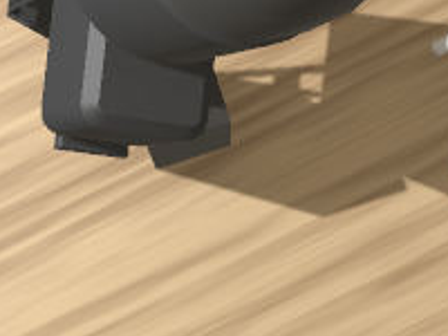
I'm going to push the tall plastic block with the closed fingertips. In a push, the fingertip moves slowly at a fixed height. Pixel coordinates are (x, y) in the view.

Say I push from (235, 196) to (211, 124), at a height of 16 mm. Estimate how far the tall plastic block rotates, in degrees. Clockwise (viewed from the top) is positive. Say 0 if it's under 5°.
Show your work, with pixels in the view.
In the view, it goes mostly up.
The center of mass is at (180, 112). Projected to the push's height, it's at (182, 121).
The push's line passes right of the center of mass.
Pushing up, right of the center of mass, turns it counterclockwise.
Answer: -30
